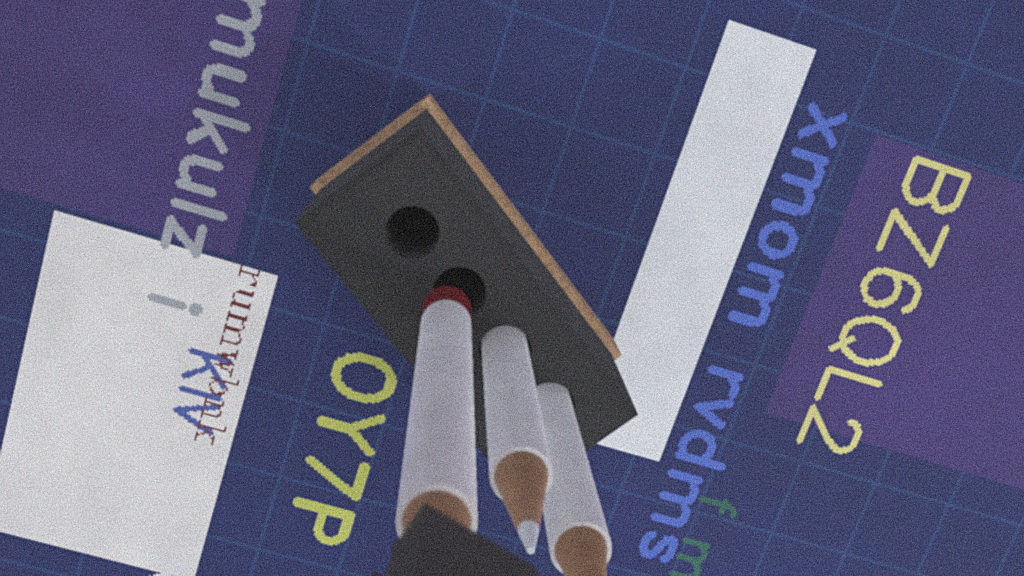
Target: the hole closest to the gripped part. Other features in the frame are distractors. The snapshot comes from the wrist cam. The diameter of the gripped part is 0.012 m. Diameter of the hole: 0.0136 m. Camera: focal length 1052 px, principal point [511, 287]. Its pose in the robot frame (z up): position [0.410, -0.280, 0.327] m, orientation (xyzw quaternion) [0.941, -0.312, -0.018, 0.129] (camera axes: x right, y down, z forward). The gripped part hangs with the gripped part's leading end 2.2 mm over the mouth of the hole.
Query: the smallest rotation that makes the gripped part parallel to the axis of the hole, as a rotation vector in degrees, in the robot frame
[0, 0, 0]
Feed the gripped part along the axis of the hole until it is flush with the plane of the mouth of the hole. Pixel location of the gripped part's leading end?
[446, 305]
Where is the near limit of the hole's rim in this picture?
[460, 266]
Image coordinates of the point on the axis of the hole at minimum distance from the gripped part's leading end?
[459, 295]
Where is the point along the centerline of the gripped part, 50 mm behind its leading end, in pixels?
[443, 373]
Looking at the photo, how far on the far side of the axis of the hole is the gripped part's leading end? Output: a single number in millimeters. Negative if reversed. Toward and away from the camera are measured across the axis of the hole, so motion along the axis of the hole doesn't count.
3.4
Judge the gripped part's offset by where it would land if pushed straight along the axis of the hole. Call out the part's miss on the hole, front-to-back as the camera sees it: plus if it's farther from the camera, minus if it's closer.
+3.4 mm
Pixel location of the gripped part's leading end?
[446, 307]
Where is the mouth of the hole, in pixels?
[459, 292]
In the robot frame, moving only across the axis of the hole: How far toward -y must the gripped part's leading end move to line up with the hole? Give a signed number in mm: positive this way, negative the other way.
-0.7
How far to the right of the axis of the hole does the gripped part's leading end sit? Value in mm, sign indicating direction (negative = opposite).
-3.1
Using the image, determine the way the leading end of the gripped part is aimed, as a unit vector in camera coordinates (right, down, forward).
[-0.05, -0.25, 0.97]
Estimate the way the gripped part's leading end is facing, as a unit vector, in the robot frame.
[0.00, 0.00, -1.00]
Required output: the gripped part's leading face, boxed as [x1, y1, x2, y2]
[427, 288, 466, 326]
